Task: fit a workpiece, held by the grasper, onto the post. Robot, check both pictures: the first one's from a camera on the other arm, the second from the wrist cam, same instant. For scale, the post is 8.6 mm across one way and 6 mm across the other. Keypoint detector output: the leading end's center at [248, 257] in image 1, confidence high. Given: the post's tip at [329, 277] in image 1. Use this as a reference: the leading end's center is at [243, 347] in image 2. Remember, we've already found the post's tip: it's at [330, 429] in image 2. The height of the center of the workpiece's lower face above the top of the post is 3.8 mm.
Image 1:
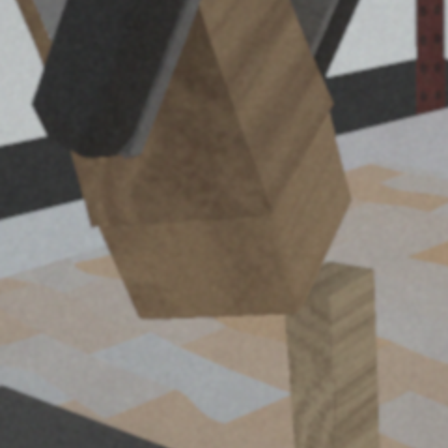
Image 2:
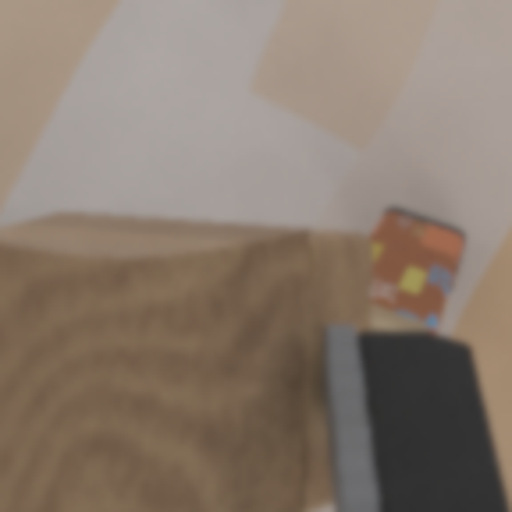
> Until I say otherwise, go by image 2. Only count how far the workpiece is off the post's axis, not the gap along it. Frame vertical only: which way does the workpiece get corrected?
Toward the bottom
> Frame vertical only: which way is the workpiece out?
Toward the top
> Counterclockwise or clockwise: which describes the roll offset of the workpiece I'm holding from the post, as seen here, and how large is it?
Counterclockwise, 17°.
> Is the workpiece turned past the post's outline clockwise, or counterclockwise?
counterclockwise
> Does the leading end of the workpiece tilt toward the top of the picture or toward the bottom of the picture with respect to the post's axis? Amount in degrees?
down, 7°
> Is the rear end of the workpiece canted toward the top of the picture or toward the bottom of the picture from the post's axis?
up
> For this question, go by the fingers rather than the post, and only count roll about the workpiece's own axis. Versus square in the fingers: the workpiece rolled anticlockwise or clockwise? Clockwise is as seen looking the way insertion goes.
clockwise
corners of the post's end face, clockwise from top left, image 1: [281, 286], [328, 260], [375, 269], [329, 296]
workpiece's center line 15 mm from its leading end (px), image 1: [199, 117]
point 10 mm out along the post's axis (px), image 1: [323, 181]
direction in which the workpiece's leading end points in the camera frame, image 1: [0.25, 0.72, 0.65]
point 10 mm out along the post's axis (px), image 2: [310, 472]
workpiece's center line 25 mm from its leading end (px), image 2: [47, 382]
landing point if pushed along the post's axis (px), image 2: [253, 335]
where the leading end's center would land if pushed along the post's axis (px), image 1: [251, 294]
